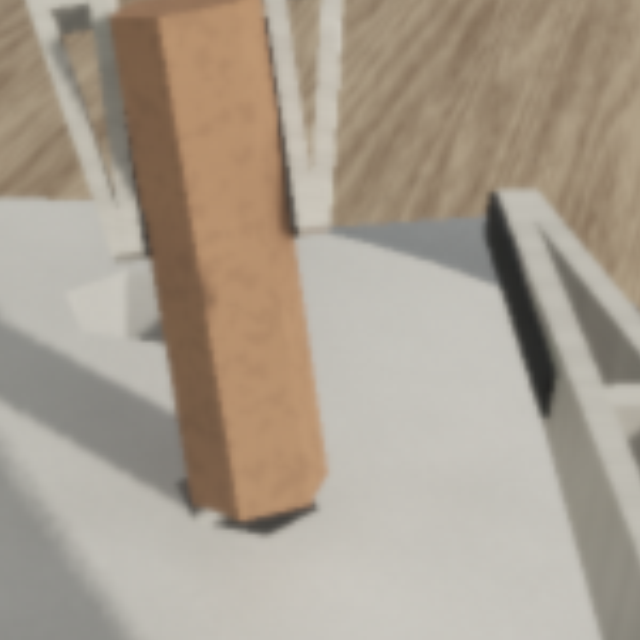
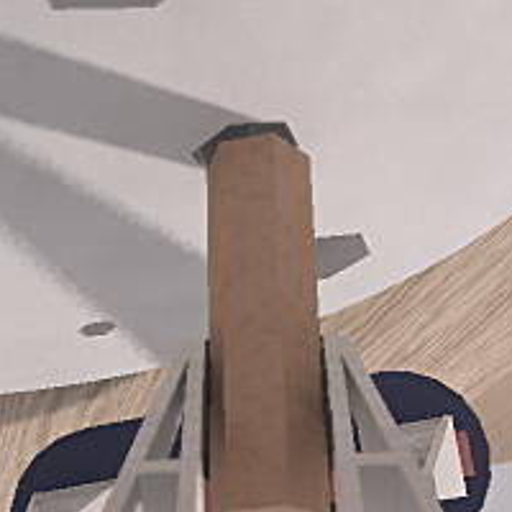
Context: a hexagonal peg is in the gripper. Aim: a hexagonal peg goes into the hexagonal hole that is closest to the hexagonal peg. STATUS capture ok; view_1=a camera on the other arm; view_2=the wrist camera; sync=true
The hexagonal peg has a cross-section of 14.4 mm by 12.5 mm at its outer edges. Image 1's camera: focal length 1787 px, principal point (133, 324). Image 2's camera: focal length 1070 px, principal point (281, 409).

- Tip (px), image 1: (260, 488)
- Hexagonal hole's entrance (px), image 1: (246, 495)
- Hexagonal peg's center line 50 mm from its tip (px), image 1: (184, 2)
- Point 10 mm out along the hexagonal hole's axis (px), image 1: (251, 411)
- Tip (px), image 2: (257, 164)
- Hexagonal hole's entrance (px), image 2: (245, 149)
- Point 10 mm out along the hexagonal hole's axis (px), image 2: (262, 216)
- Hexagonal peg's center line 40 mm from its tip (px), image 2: (267, 442)
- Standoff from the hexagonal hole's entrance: 2 mm
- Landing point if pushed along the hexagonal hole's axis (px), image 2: (254, 153)
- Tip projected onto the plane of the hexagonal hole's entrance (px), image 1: (259, 503)

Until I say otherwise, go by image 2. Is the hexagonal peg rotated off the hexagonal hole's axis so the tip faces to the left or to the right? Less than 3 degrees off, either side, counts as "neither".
Right

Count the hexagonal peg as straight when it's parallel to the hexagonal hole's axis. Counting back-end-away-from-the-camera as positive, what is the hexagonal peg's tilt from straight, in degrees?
-8 degrees

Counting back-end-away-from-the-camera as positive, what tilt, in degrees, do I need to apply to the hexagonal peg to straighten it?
8 degrees

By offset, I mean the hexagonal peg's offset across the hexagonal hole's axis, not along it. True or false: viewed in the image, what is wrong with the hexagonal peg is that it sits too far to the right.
True

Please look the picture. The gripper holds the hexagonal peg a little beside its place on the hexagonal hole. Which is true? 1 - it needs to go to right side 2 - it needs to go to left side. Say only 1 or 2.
2

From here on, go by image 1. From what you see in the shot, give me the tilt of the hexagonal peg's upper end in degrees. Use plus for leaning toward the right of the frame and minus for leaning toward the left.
-11°

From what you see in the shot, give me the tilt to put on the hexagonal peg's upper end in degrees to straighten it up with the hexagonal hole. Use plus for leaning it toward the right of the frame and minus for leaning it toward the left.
11°
